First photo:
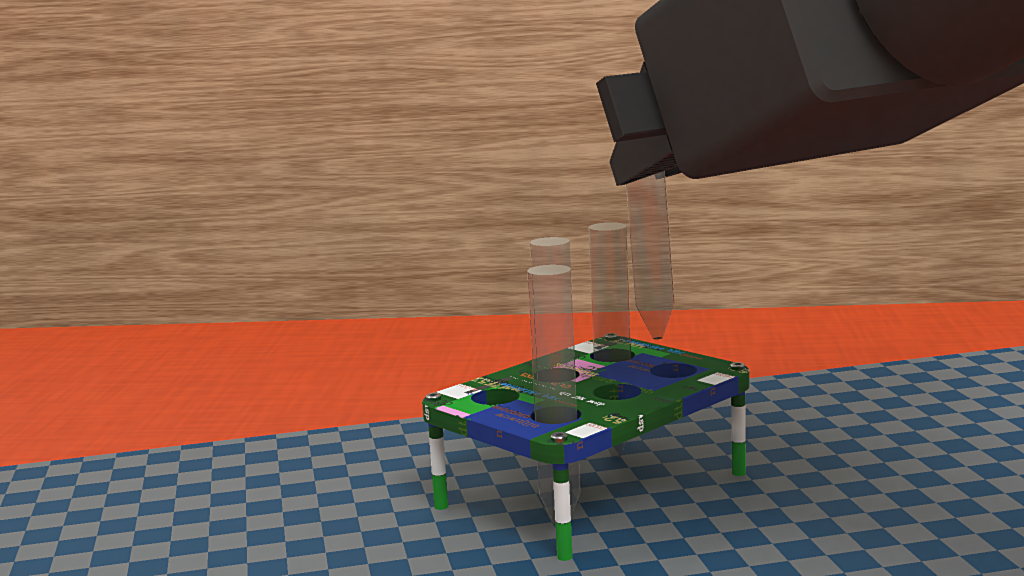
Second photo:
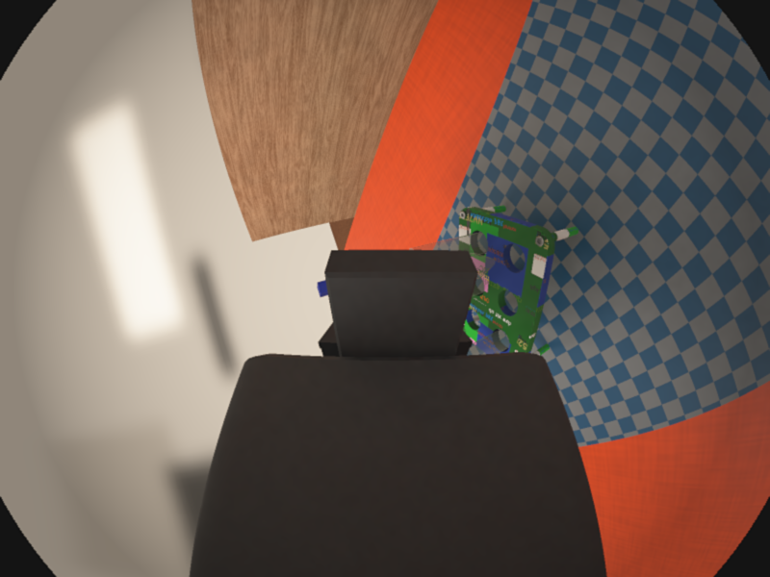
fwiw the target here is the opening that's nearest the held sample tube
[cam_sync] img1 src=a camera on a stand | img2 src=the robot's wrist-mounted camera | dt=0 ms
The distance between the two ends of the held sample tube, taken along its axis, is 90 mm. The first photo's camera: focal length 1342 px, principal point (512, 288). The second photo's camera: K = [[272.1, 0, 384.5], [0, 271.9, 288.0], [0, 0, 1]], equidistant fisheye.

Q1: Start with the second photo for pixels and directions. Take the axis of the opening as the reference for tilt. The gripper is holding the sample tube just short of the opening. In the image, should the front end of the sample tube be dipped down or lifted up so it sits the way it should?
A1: up
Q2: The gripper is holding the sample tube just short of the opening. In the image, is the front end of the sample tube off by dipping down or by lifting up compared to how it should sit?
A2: down
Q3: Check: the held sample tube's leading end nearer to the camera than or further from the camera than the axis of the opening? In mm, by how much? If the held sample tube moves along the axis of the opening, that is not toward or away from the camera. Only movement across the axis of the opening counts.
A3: 5.6 mm further
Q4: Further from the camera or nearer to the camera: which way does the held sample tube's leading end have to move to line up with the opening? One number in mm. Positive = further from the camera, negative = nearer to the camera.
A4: -5.6
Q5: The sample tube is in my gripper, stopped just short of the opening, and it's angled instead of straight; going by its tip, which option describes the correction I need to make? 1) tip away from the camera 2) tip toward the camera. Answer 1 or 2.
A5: 1
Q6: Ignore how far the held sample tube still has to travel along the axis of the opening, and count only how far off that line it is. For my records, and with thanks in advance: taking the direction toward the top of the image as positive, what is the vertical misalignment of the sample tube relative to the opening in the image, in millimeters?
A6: +1.9 mm
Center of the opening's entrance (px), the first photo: (673, 370)
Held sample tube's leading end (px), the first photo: (657, 338)
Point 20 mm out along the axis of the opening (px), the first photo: (672, 316)
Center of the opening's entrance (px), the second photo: (513, 258)
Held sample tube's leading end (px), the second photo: (493, 261)
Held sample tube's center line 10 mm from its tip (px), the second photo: (479, 264)
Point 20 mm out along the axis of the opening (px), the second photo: (489, 266)
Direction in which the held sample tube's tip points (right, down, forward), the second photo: [0.93, -0.22, 0.28]
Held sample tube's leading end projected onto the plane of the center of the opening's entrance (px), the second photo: (506, 257)
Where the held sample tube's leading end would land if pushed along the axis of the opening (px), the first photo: (658, 368)
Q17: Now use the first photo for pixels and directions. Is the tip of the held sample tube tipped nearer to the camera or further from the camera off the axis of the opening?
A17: Nearer
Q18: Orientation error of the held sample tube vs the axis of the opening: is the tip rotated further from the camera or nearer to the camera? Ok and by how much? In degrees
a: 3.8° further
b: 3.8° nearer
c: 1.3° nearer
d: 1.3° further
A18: b
